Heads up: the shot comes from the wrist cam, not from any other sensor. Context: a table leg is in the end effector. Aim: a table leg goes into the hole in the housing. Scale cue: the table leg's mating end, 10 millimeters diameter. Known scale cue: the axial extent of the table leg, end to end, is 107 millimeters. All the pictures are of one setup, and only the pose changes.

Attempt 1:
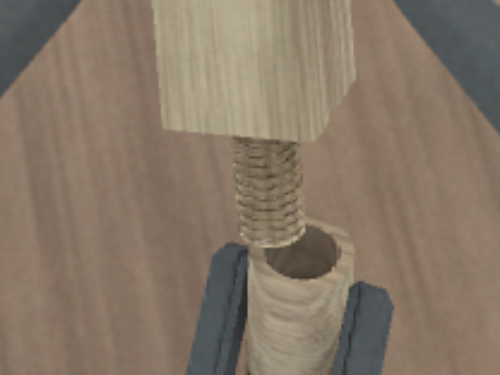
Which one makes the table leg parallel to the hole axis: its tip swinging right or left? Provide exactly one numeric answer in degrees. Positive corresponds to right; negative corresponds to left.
-6
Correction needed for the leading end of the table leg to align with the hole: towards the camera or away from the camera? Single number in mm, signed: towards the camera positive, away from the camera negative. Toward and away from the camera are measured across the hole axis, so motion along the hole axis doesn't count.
+0.1
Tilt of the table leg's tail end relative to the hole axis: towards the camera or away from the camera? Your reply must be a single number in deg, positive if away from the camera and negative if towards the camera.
+11
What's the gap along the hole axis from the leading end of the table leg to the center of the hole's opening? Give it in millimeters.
3.2 mm

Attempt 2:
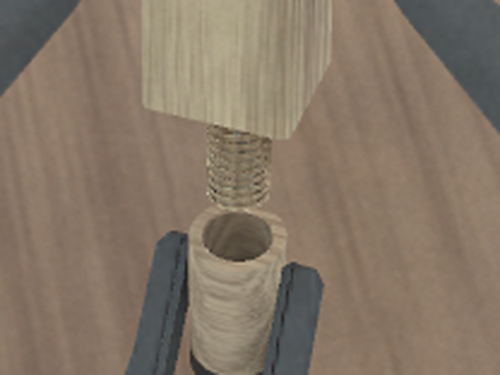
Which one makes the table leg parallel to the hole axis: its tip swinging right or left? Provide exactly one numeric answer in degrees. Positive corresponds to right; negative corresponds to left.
0
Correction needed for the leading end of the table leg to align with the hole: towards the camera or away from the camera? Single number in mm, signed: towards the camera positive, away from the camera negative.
0.0
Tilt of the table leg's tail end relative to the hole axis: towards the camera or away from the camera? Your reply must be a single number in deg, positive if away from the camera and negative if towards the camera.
0
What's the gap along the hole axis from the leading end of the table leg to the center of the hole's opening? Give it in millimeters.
8.3 mm

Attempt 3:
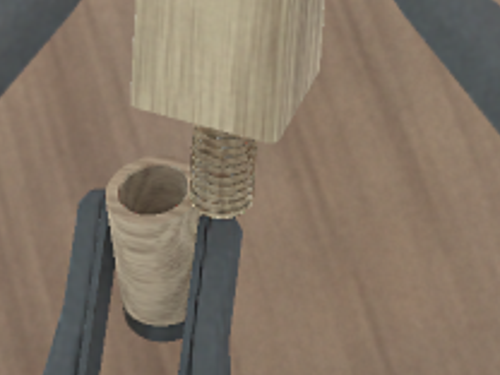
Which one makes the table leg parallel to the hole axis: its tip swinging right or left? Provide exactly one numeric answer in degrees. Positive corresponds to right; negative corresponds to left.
+8
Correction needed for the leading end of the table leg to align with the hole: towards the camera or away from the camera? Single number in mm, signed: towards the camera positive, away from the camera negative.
-7.4
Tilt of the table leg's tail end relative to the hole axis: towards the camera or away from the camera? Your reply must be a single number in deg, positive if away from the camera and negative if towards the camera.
+4
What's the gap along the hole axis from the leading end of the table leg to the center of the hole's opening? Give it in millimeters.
2.5 mm

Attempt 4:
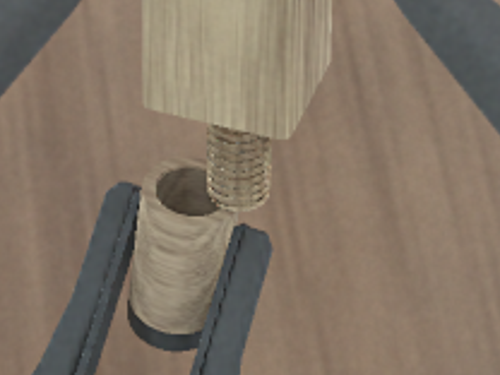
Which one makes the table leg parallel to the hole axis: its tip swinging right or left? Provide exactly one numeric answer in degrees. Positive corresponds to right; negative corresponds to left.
-7
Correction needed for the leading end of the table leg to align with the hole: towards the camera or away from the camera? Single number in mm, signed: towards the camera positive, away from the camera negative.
+0.5
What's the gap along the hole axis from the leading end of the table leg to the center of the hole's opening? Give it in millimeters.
0.7 mm

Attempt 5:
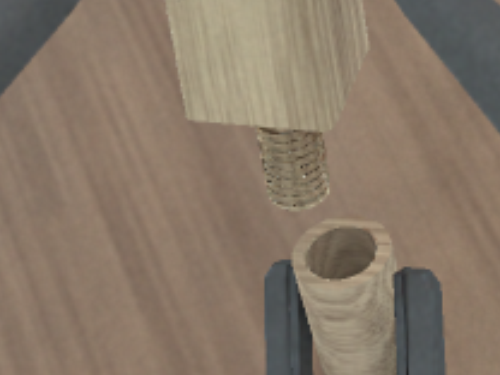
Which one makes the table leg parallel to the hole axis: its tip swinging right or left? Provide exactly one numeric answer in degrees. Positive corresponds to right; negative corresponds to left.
+5
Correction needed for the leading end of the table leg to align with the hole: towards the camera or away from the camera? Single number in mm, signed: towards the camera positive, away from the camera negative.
+4.9
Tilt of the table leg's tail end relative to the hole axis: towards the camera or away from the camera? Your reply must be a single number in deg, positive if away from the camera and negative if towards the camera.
-1
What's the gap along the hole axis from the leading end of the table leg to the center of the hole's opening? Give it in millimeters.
8.9 mm
